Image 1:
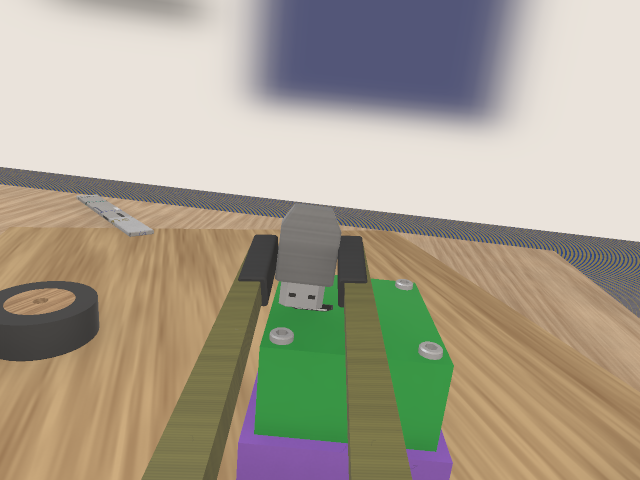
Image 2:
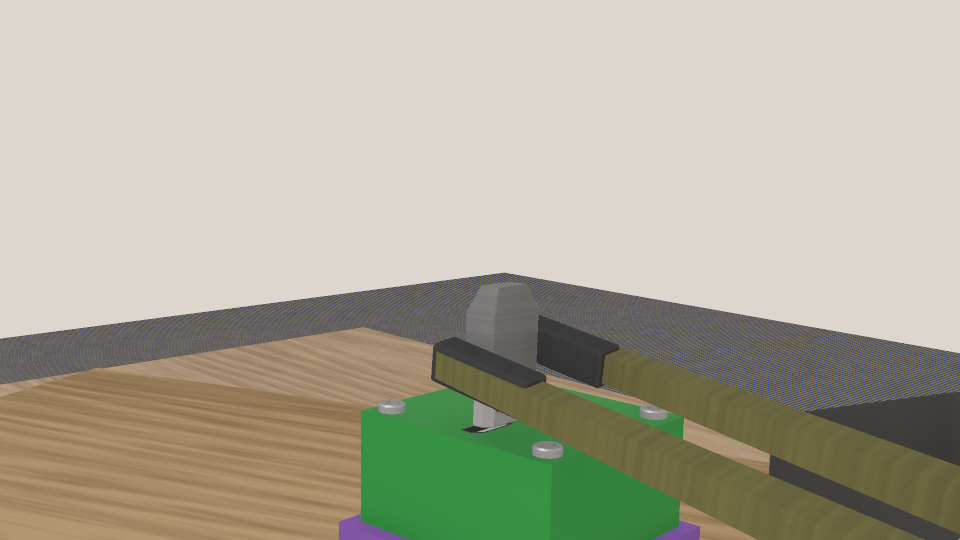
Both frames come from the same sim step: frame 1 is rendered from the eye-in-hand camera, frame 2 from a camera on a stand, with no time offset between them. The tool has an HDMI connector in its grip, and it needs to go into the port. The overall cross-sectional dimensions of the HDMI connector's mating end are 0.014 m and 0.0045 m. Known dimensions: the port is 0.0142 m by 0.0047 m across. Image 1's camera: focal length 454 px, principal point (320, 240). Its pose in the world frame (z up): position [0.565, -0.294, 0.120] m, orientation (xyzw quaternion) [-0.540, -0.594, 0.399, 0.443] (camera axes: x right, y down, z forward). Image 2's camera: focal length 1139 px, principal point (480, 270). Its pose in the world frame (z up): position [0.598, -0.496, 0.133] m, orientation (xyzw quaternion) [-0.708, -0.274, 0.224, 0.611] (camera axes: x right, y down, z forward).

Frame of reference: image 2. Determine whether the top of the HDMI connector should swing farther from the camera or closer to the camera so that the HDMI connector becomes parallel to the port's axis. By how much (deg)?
Closer, 2.4°
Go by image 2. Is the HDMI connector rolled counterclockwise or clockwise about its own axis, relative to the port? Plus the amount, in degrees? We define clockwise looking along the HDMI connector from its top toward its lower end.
Counterclockwise, 3.7°
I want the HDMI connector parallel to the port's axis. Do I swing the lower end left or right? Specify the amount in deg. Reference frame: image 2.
Right, 1.1°
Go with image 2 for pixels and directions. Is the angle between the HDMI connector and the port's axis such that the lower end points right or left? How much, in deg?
Left, 1.1°
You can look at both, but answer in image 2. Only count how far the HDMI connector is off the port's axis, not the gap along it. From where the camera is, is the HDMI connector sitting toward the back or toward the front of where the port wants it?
front
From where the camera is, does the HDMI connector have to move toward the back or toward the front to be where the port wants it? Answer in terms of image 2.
back
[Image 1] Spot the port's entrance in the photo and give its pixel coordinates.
(310, 306)
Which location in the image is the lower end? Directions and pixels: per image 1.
(300, 305)
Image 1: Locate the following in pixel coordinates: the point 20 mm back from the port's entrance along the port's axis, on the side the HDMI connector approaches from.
(315, 250)
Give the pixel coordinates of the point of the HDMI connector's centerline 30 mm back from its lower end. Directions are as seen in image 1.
(312, 215)
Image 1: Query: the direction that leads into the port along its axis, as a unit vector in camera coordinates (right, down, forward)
[-0.09, 0.95, 0.29]
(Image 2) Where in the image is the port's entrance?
(490, 425)
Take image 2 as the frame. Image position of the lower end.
(498, 422)
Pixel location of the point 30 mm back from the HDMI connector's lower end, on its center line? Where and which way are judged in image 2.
(503, 296)
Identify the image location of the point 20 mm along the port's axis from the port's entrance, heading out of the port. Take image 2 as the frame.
(491, 344)
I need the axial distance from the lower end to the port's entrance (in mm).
2.7 mm
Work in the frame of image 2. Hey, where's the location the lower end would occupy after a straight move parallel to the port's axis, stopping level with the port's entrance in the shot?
(498, 433)
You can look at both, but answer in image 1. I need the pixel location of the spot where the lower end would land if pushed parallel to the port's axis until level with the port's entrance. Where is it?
(299, 312)
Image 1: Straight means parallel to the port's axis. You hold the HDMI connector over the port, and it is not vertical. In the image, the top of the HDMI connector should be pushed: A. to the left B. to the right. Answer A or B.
A
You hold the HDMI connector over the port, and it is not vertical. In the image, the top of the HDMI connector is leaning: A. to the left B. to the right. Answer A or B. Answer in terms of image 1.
B
